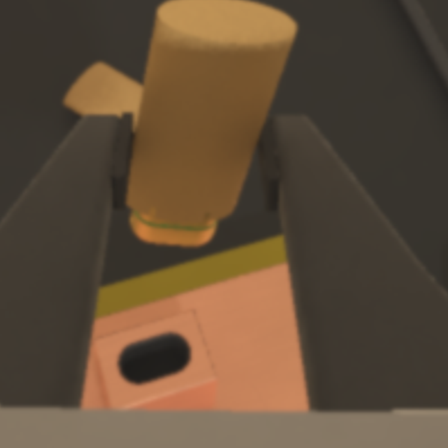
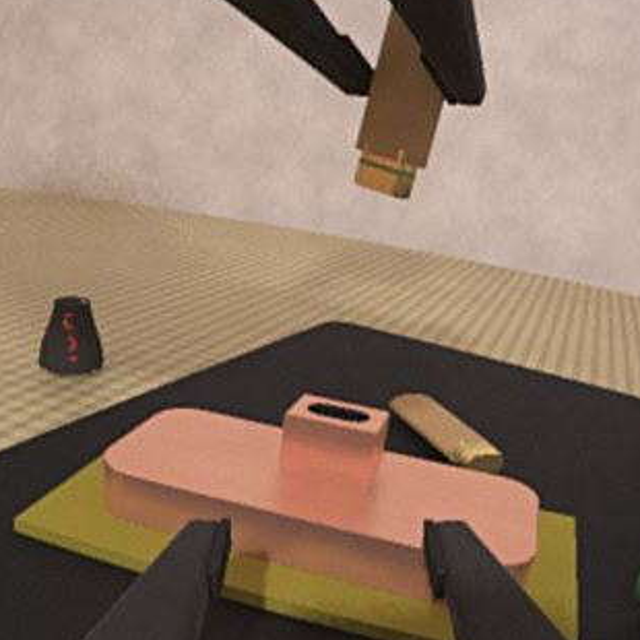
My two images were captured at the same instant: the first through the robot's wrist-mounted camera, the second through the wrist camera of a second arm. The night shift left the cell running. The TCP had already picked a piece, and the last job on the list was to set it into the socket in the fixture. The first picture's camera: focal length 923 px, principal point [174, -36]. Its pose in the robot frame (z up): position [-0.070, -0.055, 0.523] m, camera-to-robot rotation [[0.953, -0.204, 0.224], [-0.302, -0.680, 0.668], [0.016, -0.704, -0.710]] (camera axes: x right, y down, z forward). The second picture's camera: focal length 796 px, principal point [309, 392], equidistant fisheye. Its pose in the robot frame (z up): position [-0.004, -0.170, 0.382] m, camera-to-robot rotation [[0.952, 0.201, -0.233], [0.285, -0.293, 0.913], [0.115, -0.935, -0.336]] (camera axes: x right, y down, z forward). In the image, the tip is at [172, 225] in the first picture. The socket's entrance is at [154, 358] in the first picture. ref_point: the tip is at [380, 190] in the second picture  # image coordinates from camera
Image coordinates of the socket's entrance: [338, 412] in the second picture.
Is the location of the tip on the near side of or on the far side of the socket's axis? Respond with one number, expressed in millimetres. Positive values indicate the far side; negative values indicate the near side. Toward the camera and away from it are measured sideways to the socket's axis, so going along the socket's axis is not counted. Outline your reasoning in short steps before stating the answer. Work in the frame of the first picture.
The first picture: tip at [172, 225], socket at [154, 358]
The second picture: tip at [380, 190], socket at [338, 412]
Let g be the gap along the axis, d the offset away from the first picture's camera, and s the offset to the right in the first picture
s ≈ 3.2 mm
In the first picture it looks 22.9 mm out along the axis: 0.37 g + 0.93 d - 0.02 s = 22.9
In the second picture it looks 56.1 mm out along the axis: 0.93 g + 0.31 d - 0.18 s = 56.1
Solving: g = 60.8 mm, d = 0.5 mm
Answer: 0.5
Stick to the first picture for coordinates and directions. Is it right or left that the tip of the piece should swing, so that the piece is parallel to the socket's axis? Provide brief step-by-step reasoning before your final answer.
Tip at [172, 225]
50 mm back along its center line: [218, 51]
If it were straight, that would be at [176, 56]
The difference has a component of 42.3 px right
At about 6.71 px/mm, that's 42.3 / 6.71 = 6.3 mm
Its rear end leans asin(6.3 / 50) = 7° that way, so its tip points left
Answer: Right
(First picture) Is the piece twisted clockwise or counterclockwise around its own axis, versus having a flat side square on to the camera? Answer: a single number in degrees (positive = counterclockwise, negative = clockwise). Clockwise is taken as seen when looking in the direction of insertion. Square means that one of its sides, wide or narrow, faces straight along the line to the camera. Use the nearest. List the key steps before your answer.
Across its tip, its midline runs from [132, 221] to [211, 228]
Square to the camera, that would run from [134, 214] to [210, 236]
So it's rolled about 12° counterclockwise
Answer: 12
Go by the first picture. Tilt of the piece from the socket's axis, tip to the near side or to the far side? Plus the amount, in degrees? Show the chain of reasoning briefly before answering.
If it were straight, the piece would be seen about 29° from end-on
It's seen about 31° from end-on
Its rear end leans 31 - 29 = 2° to the far side, so its tip points to the near side
Answer: Near side, 2°
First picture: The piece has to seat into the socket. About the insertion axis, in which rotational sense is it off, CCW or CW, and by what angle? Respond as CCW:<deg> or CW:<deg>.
CW:19
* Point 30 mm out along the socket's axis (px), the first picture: [154, 301]
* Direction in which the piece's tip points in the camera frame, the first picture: [-0.14, 0.72, 0.68]
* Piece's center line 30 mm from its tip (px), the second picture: [411, 75]
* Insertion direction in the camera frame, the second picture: [-0.12, 0.93, 0.34]
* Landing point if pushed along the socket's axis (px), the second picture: [349, 415]
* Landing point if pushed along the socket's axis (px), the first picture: [168, 354]
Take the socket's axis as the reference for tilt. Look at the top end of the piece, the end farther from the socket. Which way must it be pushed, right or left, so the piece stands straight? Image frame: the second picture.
Left
